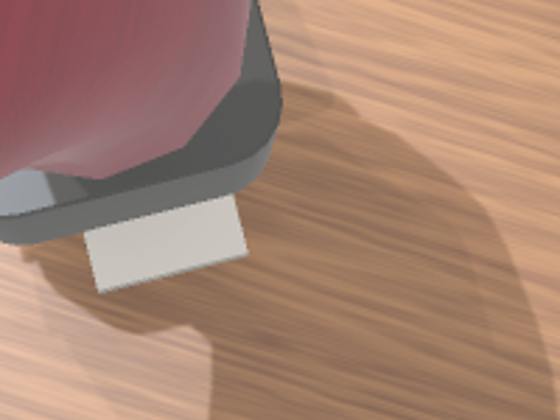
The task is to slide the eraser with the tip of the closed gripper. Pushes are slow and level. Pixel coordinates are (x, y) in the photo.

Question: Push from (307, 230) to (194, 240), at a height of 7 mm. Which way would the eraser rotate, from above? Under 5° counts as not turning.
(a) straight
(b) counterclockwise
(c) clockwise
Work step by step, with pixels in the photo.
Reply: In the photo, it goes mostly left.
The center of mass is at (165, 243).
The push's line passes through the center of mass.
Pushing left, through the center of mass, slides it with almost no turn.
Answer: a
